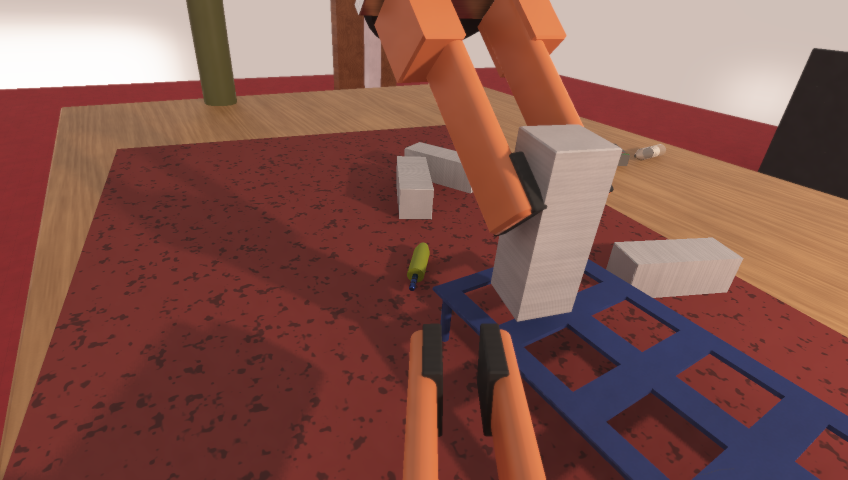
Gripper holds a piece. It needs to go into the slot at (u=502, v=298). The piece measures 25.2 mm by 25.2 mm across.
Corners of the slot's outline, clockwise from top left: (461, 290), (505, 275), (545, 305), (499, 324)
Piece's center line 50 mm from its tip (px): (555, 193)
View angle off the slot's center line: 54°
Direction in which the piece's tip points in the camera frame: [-0.07, 0.85, 0.53]
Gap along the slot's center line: 11 mm
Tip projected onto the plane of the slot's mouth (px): (525, 317)
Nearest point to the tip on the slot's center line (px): (505, 279)
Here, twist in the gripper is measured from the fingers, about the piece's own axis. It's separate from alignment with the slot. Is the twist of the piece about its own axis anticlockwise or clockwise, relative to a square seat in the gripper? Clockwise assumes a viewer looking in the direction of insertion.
Clockwise
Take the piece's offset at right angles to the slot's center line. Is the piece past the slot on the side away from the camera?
No
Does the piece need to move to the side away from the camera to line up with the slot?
Yes
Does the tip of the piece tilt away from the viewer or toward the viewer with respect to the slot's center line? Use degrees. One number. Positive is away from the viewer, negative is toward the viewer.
2
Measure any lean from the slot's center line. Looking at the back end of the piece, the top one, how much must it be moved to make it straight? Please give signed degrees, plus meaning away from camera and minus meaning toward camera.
+2°
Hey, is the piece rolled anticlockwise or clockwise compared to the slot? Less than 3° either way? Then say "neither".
Clockwise
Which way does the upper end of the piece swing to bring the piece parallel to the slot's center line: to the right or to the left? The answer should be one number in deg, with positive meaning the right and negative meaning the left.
-1
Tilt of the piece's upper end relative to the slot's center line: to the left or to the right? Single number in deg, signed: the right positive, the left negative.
1
